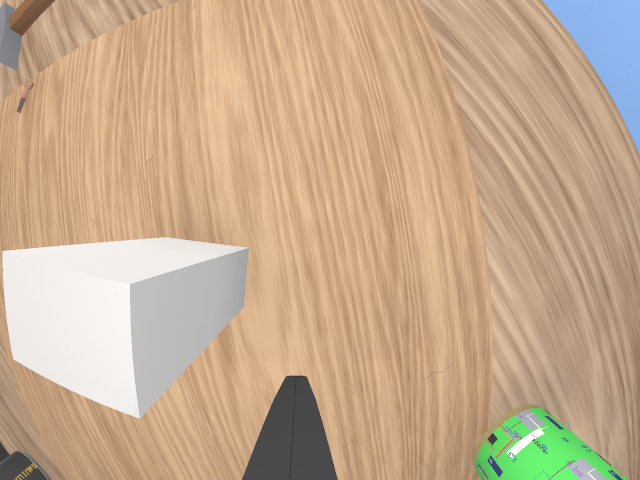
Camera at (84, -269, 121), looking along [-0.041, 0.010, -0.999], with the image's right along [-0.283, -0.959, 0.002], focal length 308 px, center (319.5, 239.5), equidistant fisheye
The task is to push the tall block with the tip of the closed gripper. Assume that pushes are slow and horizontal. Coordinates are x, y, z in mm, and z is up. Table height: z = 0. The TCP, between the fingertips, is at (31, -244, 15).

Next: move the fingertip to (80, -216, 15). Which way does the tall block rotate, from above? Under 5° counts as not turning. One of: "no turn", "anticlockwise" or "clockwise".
anticlockwise
